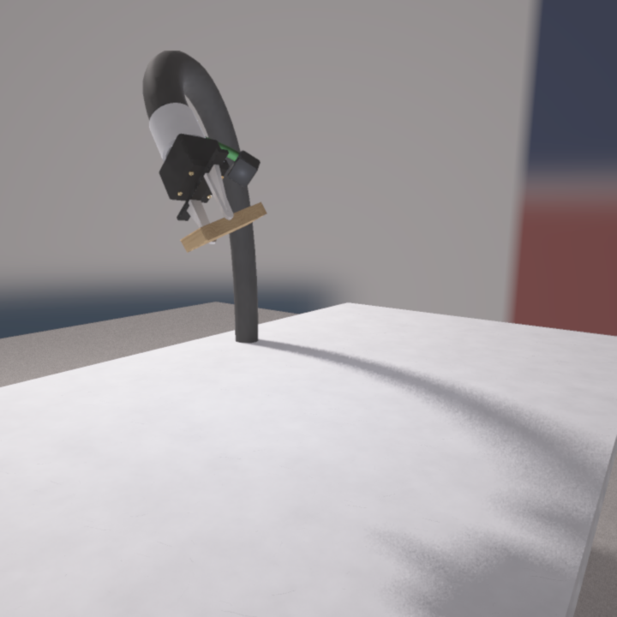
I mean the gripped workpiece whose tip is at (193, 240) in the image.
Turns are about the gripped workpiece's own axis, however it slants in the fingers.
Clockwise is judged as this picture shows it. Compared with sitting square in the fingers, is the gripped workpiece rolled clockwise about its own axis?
yes
